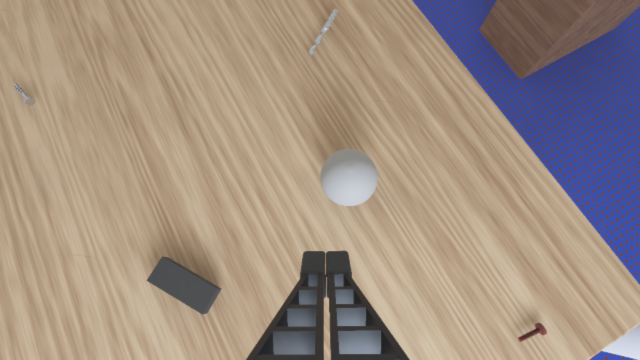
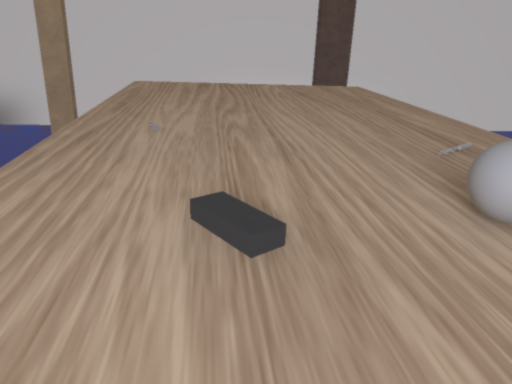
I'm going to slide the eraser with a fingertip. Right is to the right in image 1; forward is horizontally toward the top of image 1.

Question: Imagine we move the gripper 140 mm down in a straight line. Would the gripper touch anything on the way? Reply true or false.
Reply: false
